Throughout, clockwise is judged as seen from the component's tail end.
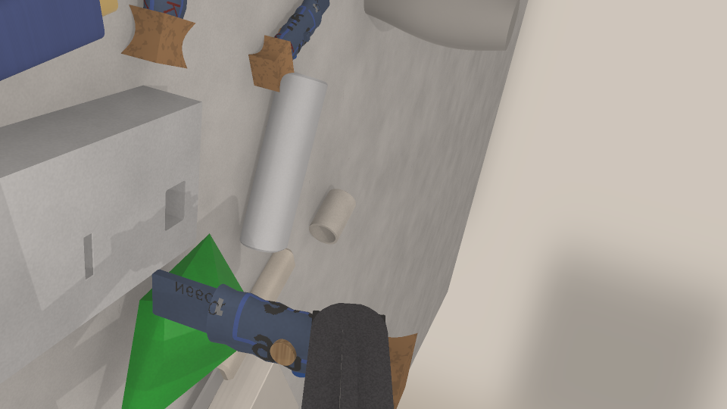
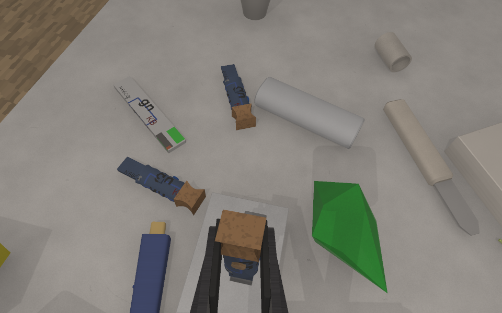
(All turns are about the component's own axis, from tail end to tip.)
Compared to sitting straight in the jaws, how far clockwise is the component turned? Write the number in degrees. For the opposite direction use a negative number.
10
